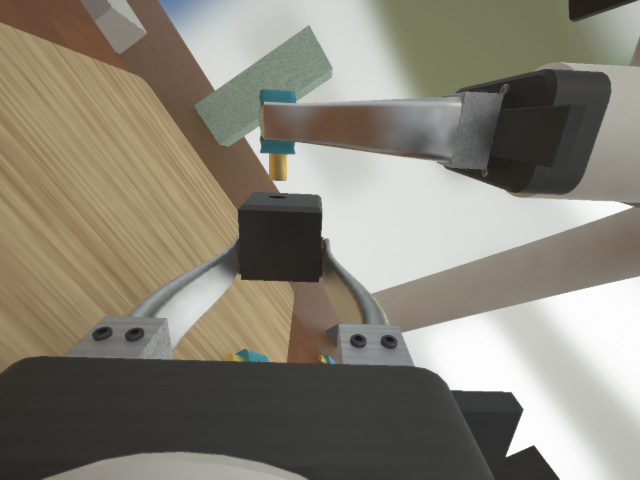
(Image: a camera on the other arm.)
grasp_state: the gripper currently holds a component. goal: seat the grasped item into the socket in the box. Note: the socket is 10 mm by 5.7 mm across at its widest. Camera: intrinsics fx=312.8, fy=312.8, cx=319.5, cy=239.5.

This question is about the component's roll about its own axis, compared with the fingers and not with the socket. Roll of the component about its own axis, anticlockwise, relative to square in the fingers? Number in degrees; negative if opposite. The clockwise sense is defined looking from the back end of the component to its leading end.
3

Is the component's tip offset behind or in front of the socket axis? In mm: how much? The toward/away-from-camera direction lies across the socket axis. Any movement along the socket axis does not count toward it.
Hard to tell from this view: probably between 2.0 mm in front and 9.0 mm behind. I'd look again from closer, or from another side.
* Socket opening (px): [277, 197]
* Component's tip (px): [277, 180]
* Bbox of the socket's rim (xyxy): [268, 195, 286, 198]
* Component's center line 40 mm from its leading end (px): [278, 98]
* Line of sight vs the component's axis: 82°
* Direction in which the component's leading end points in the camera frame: [-0.05, 0.95, 0.32]
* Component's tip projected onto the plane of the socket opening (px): [278, 196]
